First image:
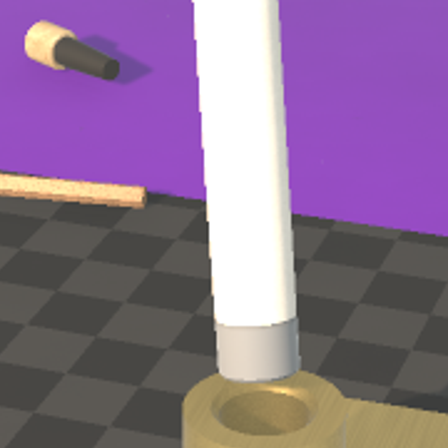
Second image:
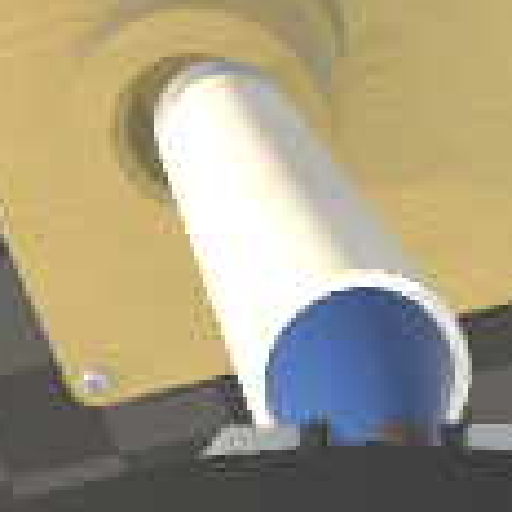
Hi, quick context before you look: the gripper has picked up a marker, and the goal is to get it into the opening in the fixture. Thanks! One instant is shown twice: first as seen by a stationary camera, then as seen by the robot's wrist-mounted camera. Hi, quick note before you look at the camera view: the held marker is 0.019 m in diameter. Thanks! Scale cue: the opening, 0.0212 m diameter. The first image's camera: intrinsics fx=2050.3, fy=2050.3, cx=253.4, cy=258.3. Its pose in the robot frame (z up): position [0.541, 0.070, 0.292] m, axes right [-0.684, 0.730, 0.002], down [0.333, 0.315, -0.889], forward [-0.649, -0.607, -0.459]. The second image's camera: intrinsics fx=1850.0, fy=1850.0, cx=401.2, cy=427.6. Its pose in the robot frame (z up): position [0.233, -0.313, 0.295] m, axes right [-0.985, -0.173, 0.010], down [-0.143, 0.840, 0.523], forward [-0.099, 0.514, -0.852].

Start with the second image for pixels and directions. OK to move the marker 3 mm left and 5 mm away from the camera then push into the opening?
Not yet. Swing the marker's back end 7° left and 14° away from the camera, pivoting on its leading end. Then make that move, and slide it straight in.
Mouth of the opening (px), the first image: (264, 407)
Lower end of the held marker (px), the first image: (259, 373)
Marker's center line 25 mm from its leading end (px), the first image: (252, 268)
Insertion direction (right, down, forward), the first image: [0.00, 0.89, 0.46]
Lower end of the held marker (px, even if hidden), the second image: (221, 125)
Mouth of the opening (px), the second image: (198, 136)
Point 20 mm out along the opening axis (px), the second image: (185, 193)
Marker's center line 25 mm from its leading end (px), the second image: (241, 161)
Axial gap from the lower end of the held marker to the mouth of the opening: 6 mm
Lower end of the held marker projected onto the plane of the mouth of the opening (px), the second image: (224, 109)
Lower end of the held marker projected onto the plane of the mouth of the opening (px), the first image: (259, 394)
